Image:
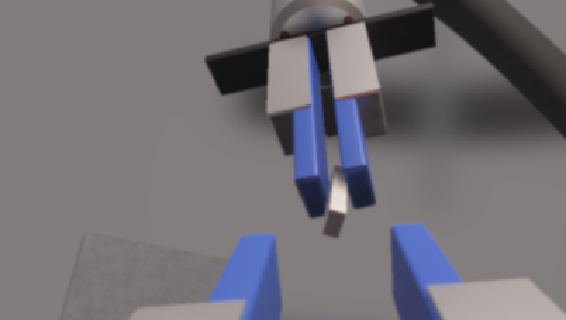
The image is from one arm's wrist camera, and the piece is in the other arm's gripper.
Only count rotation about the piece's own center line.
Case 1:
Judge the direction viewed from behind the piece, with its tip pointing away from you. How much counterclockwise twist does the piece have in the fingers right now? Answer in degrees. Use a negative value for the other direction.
29
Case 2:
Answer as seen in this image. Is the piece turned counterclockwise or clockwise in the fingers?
Clockwise
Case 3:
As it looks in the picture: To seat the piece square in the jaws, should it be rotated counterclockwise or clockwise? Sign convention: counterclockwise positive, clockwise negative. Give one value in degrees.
29
